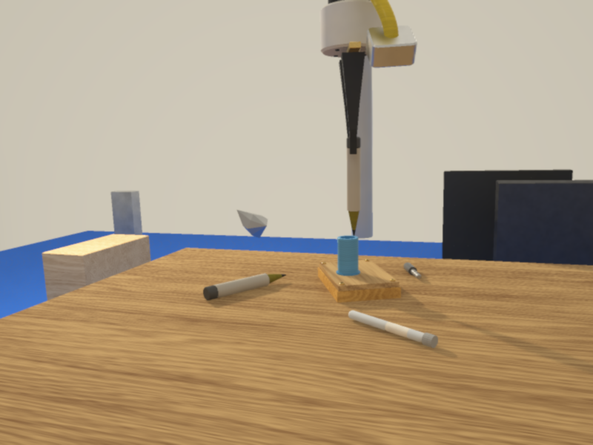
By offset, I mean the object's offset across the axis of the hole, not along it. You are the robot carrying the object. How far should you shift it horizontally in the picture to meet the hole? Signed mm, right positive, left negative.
-7 mm

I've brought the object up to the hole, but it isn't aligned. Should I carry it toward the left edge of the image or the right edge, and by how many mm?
The left edge, 7 mm

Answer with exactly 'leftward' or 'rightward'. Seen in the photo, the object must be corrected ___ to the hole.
leftward

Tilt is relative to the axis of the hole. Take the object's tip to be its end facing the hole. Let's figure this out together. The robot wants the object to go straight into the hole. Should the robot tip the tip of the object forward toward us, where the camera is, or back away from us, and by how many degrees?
Forward toward us, 6 degrees.
